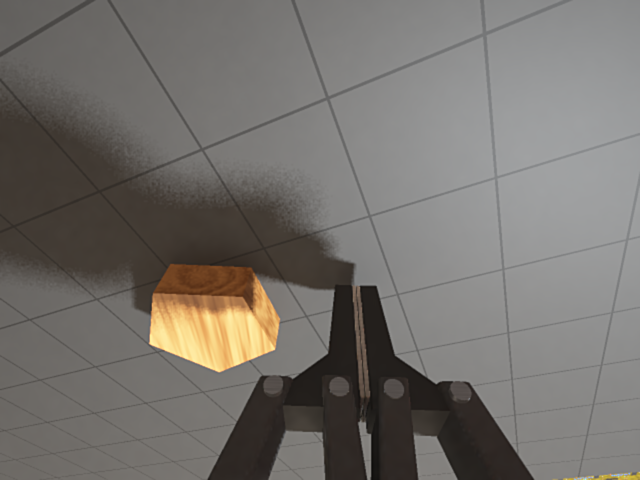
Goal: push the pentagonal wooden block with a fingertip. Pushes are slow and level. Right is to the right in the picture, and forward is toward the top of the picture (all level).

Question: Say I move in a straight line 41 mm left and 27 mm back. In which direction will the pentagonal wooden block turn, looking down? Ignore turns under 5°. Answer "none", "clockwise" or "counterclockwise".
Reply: clockwise

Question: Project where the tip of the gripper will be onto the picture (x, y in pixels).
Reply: (244, 344)

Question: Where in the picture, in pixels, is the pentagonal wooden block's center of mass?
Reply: (214, 318)
